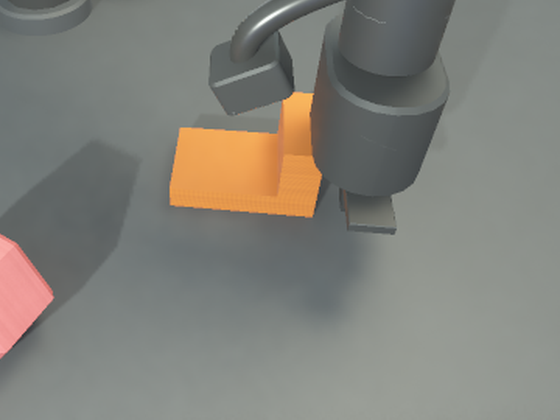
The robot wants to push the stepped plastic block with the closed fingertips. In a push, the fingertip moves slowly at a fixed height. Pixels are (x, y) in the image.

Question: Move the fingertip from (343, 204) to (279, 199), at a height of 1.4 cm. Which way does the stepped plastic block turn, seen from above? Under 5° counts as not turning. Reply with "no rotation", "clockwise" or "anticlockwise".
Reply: clockwise
